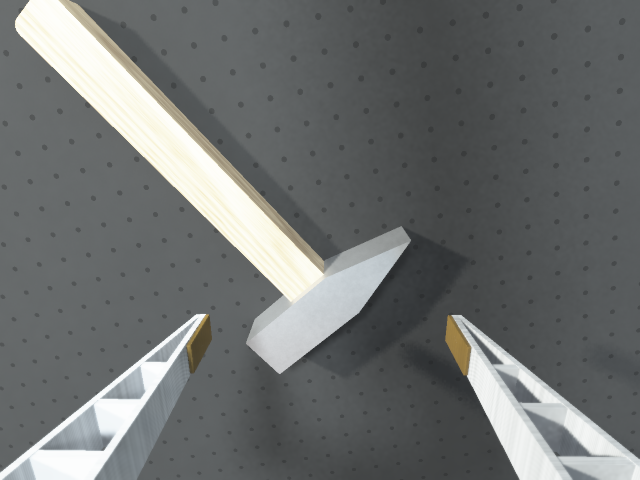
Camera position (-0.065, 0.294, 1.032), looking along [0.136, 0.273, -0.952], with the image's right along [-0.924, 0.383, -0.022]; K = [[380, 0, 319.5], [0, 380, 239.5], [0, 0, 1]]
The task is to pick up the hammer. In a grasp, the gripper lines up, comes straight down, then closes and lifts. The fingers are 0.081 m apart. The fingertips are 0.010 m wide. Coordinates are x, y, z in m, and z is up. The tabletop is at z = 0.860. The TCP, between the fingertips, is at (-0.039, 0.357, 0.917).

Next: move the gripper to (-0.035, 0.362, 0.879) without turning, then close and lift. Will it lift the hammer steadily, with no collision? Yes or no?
Yes

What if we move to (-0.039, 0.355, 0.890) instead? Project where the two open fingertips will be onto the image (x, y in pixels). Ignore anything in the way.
(227, 289) and (425, 289)

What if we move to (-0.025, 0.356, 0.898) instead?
(192, 311) and (397, 311)

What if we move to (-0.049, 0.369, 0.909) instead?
(256, 332) and (477, 333)
